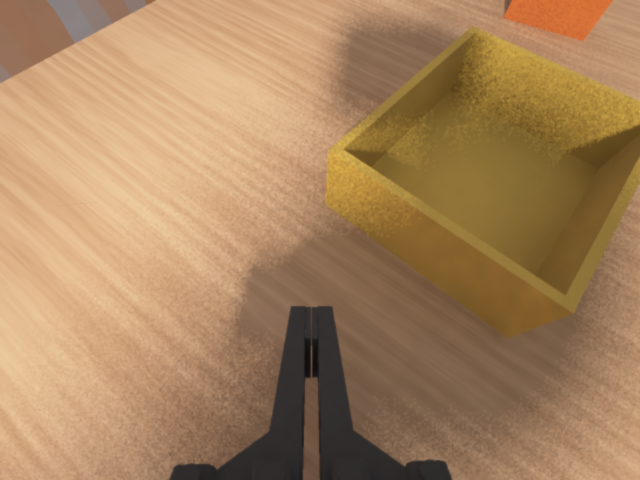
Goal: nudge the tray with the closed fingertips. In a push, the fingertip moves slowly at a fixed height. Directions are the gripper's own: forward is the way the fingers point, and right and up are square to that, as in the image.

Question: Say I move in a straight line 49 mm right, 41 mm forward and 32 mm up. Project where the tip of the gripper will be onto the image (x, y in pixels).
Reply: [426, 202]

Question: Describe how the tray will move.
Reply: It slides along with almost no turn.

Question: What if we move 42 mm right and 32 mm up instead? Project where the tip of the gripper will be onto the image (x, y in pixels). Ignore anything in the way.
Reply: [445, 240]
